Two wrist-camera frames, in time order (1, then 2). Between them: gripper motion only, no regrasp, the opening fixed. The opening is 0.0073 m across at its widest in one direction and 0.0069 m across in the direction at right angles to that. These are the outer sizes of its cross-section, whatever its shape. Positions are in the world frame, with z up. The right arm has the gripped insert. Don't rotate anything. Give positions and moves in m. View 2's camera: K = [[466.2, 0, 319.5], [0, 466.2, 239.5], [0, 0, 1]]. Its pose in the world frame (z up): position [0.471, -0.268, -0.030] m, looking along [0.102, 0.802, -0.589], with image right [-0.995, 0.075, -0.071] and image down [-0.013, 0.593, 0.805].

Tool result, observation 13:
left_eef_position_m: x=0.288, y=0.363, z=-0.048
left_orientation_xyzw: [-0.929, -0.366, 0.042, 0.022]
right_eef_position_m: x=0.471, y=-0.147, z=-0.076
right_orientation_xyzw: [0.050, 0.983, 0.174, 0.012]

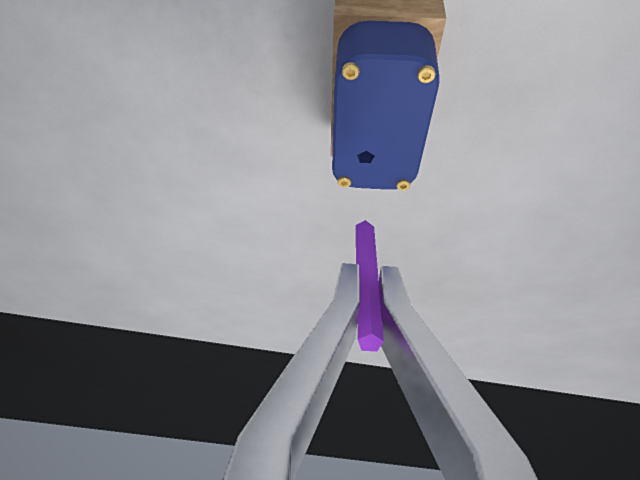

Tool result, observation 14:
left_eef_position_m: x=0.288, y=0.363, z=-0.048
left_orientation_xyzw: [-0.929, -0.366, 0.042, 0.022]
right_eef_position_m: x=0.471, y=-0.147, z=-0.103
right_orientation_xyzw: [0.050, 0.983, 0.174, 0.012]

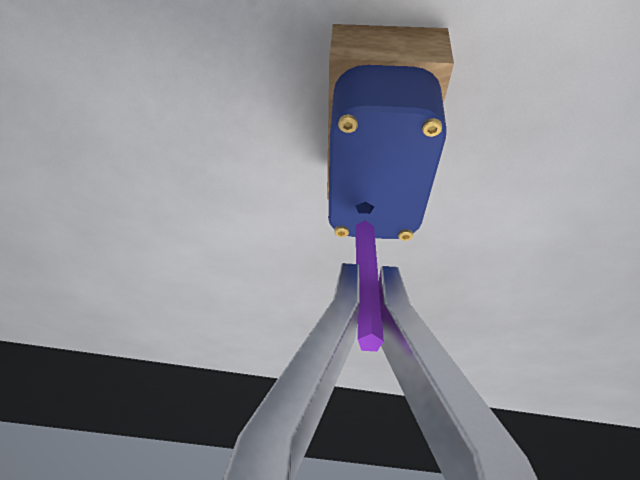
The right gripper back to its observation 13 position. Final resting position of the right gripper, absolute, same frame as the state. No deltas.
x=0.471, y=-0.147, z=-0.076
